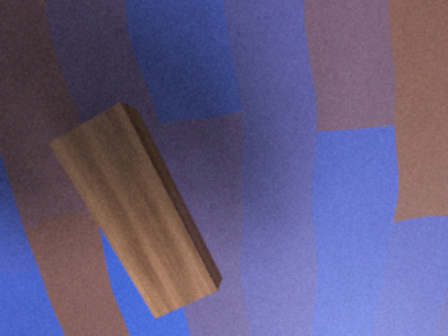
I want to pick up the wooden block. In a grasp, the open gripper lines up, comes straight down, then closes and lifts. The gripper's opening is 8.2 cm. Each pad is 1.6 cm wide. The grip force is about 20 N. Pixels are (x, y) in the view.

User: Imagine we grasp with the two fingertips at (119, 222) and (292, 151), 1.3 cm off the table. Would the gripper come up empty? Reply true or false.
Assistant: true
